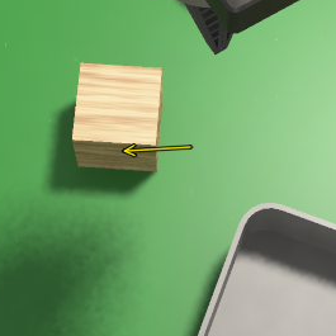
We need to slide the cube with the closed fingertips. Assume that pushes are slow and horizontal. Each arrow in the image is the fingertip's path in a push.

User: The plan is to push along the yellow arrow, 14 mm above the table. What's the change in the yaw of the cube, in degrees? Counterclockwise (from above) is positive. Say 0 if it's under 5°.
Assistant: -42
